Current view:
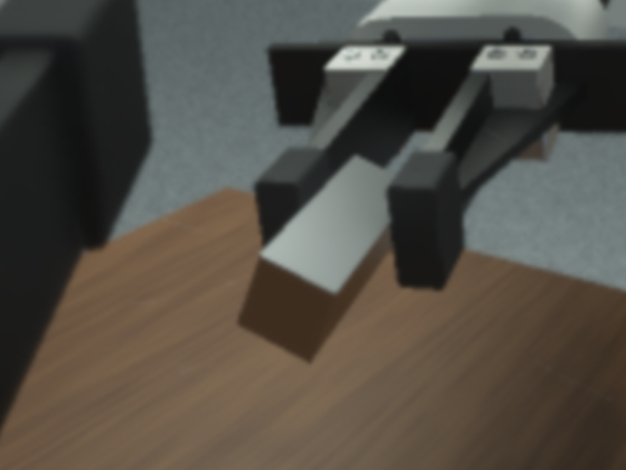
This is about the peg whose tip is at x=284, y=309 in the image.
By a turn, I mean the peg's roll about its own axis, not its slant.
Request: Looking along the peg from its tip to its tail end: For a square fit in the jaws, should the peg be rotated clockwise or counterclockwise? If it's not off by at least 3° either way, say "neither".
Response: Counterclockwise
